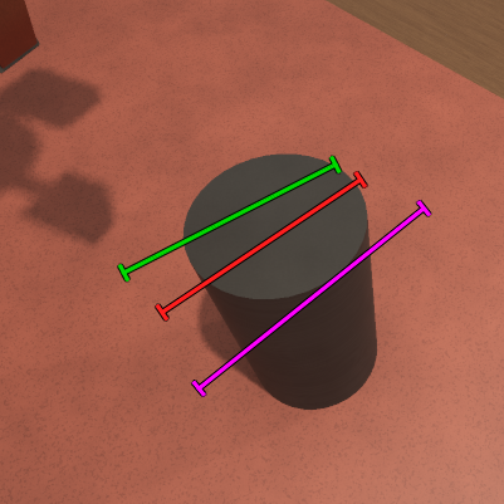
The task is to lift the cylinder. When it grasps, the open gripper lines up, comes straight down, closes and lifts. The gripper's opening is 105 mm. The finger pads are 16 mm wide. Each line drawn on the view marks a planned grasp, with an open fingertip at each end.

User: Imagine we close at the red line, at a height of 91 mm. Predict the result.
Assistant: It's held firmly, and lifts cleanly.
